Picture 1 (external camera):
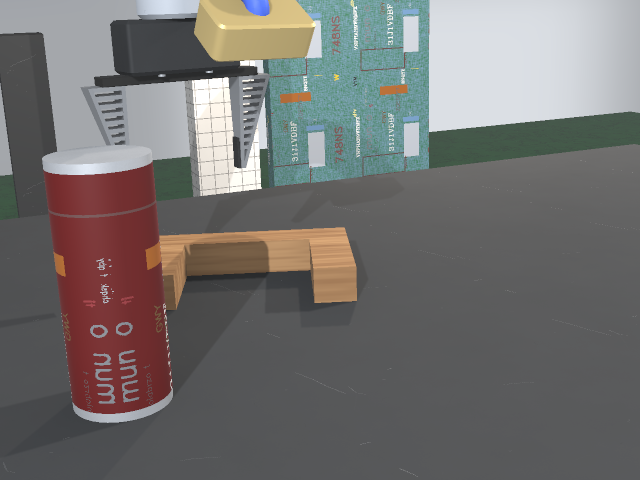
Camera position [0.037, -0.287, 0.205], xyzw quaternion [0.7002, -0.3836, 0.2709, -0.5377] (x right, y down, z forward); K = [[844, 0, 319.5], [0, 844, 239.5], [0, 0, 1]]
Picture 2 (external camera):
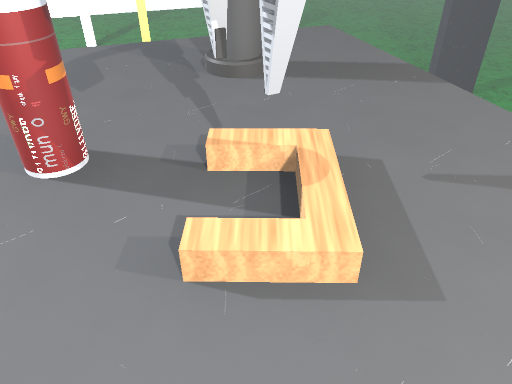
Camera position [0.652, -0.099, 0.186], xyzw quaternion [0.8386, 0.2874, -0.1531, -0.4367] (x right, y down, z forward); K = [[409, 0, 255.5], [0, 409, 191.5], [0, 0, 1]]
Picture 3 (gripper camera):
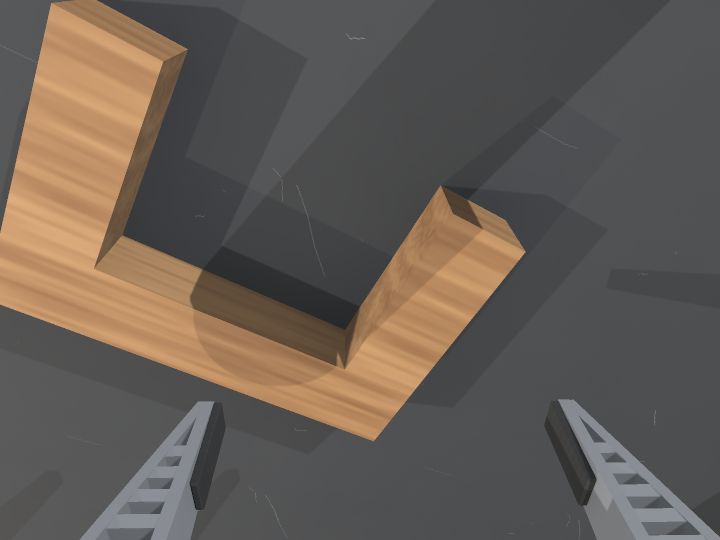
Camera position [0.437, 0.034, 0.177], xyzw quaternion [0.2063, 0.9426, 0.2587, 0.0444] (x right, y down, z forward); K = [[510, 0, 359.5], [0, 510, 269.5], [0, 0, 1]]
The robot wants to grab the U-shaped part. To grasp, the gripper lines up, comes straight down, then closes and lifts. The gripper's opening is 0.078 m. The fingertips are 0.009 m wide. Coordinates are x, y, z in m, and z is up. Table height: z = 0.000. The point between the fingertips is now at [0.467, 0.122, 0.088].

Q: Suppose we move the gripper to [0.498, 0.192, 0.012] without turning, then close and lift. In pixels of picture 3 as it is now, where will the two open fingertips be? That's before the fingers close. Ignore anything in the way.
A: [285, 409] and [460, 408]

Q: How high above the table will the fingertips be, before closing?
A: 0.012 m

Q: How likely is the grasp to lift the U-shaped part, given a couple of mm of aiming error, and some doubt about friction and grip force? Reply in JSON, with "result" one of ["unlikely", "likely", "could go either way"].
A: {"result": "unlikely"}

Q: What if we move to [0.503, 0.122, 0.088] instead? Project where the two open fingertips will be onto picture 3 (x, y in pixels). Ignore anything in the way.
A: [103, 457] and [411, 455]

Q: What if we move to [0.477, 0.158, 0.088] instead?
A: [262, 510] and [542, 507]

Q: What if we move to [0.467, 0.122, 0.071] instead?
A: [237, 366] and [525, 366]
